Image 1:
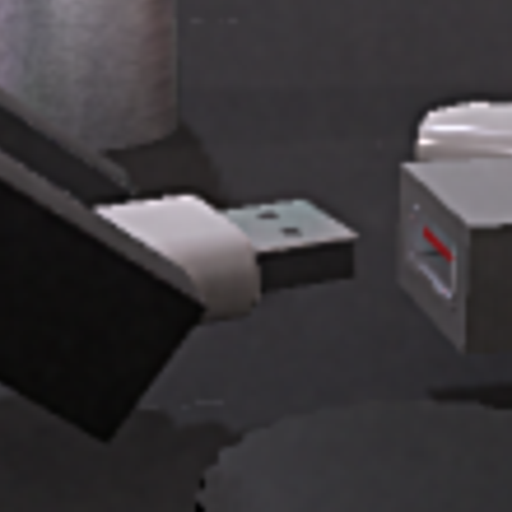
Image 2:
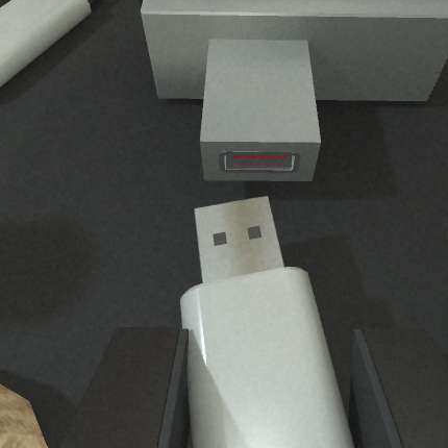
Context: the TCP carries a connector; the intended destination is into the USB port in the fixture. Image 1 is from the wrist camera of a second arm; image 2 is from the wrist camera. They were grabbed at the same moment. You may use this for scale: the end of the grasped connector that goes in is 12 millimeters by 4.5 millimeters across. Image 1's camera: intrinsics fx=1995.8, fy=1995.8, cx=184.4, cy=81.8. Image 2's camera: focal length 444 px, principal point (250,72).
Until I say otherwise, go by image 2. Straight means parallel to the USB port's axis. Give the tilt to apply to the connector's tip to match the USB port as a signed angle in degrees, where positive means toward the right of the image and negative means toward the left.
+11°
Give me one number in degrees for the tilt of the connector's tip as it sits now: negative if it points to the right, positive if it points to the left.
+11°
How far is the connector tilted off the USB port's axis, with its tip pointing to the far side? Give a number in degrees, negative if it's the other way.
-1
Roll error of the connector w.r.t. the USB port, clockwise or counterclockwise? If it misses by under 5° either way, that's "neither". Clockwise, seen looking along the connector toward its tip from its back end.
neither
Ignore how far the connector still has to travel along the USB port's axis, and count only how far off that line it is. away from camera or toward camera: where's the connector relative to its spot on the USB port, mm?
toward camera, 0.9 mm
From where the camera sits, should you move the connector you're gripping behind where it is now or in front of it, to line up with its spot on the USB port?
Behind
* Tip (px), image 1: (330,237)
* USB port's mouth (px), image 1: (431,255)
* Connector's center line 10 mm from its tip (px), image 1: (239,251)
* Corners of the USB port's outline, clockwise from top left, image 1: (412,212), (453,252), (451,300), (410,257)
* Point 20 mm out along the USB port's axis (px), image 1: (234,268)
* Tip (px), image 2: (231,207)
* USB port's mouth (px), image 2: (259,162)
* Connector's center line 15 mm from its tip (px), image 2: (248,306)
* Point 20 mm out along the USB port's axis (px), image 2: (261,280)
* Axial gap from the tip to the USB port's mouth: 9.0 mm
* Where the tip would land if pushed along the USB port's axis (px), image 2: (232,159)
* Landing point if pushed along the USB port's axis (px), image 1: (416,232)
